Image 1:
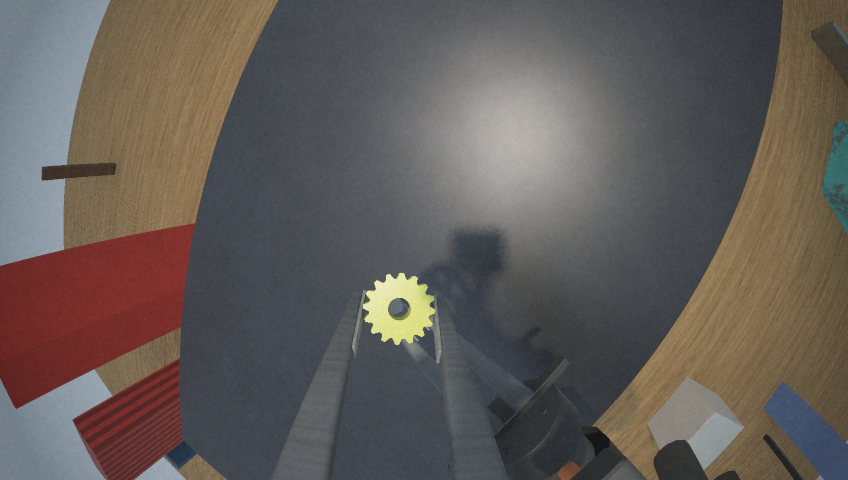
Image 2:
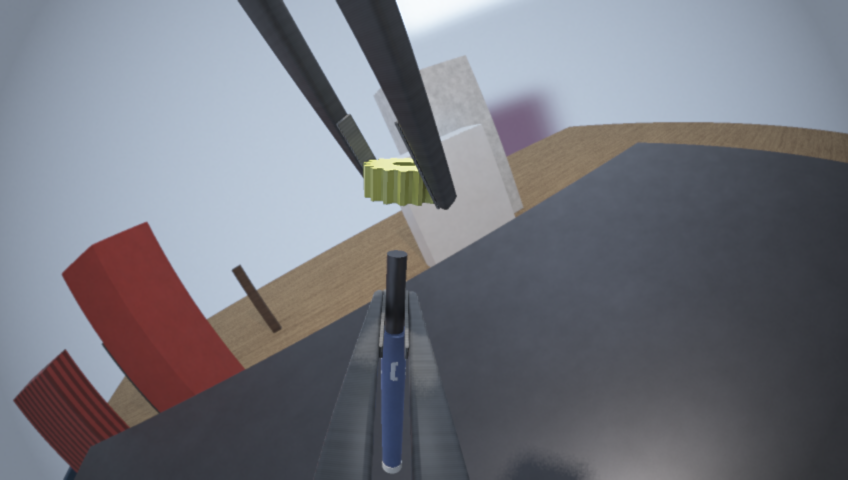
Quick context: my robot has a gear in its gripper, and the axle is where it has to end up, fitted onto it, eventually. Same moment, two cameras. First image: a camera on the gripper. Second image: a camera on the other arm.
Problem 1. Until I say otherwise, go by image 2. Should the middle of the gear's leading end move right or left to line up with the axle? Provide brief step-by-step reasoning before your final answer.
Leading end at (404, 194), axle at (397, 253)
Gap along the axis ≈ 21.7 mm
Pushed straight on, it lands at (401, 255)
Its miss has a component of 4.1 px right
Scale that way ≈ 2.81 px/mm
Offset = 4.1 / 2.81 = 1.5 mm
So: left
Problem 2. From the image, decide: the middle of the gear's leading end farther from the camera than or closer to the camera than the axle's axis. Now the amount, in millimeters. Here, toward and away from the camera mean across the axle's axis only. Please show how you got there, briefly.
Leading end at (404, 194), axle at (397, 253)
Gap along the axis ≈ 21.7 mm
Pushed straight on, it lands at (401, 255)
Its miss has a component of 1.3 px closer to the camera
Scale that way ≈ 0.98 px/mm
Offset = 1.3 / 0.98 = 1.3 mm
So: closer, 1.3 mm
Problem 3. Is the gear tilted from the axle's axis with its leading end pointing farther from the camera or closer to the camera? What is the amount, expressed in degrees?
farther, 5 deg
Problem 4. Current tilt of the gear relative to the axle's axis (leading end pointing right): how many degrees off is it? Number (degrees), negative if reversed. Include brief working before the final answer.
Leading end at (404, 194)
10 mm back along its center line: (405, 165)
If it were straight, that would be at (406, 164)
The difference has a component of 0.7 px left
At about 3.04 px/mm, that's 0.7 / 3.04 = 0.2 mm
Its tail end leans asin(0.2 / 10) = 1° that way, so its leading end points right
So: 1
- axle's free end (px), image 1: (394, 306)
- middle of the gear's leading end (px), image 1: (398, 306)
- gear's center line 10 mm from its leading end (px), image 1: (399, 309)
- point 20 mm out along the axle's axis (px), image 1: (393, 306)
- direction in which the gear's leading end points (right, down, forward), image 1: [-0.12, 0.11, 0.99]
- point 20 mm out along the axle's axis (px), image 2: (399, 198)
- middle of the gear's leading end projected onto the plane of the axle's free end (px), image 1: (398, 306)
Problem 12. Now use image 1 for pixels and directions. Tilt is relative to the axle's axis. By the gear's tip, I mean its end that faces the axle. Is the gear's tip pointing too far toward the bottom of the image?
No
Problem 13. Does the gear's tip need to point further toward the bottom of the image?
Yes
